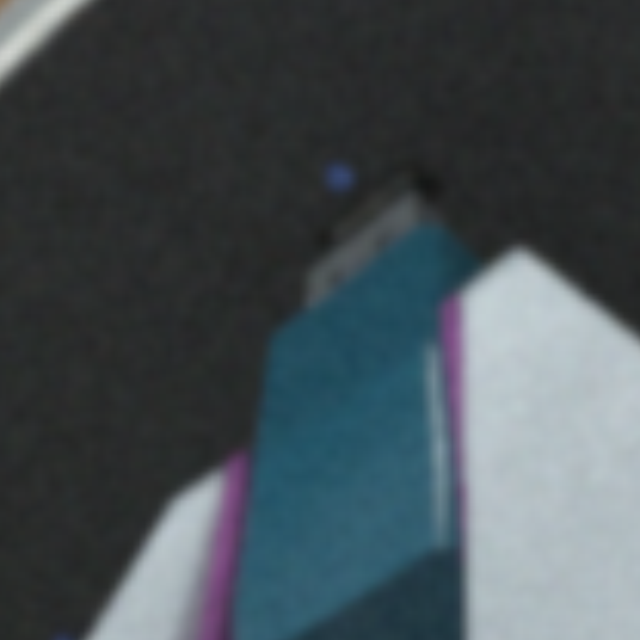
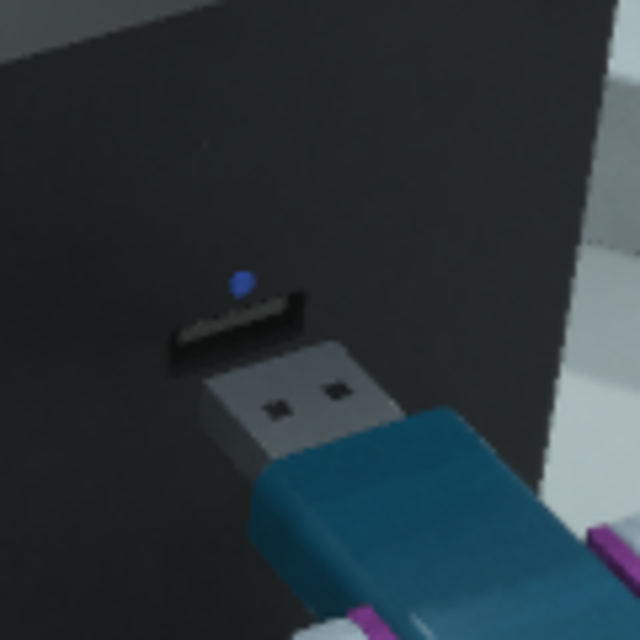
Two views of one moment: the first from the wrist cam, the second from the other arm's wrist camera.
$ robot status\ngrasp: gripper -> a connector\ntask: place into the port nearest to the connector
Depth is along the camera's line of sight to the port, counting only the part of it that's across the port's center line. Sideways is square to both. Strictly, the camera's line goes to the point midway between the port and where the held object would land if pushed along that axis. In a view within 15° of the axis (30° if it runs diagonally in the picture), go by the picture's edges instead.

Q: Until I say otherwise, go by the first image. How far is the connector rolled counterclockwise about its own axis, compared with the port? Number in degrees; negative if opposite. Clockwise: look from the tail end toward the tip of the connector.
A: -2
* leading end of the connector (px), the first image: (377, 247)
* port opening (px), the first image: (379, 214)
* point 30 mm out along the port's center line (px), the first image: (381, 384)
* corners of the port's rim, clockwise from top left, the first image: (311, 238), (411, 154), (449, 189), (349, 273)
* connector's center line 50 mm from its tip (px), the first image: (381, 619)
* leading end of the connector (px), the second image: (266, 380)
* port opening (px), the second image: (237, 334)
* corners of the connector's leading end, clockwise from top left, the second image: (201, 378), (335, 337), (329, 382), (197, 423)
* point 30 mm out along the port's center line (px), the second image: (452, 571)
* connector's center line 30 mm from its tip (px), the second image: (489, 626)
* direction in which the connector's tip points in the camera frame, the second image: [-0.42, -0.54, 0.72]
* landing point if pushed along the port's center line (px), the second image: (230, 340)
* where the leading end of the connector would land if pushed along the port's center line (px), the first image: (377, 221)
